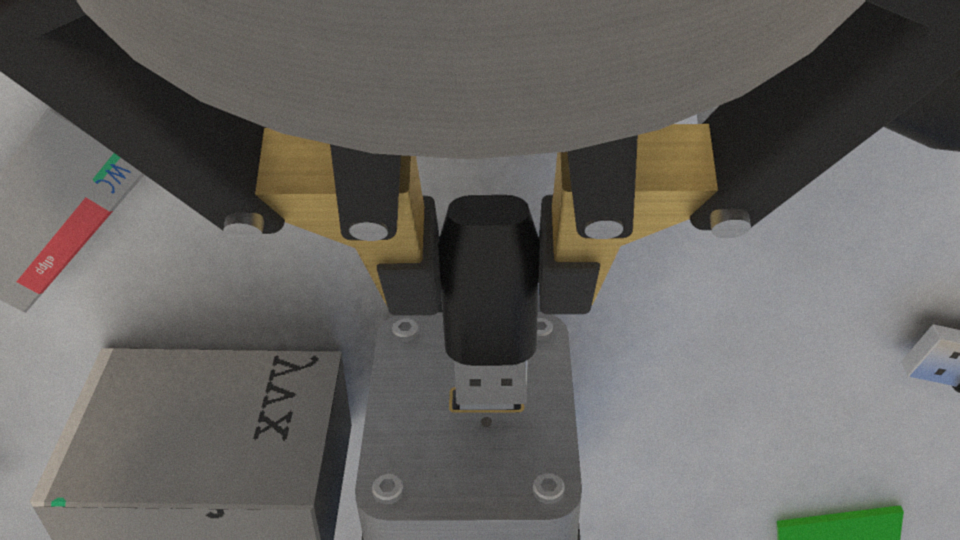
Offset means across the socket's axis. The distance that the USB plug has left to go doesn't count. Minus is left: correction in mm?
-0.9 mm

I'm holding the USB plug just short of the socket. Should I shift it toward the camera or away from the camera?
I should shift it away from the camera.
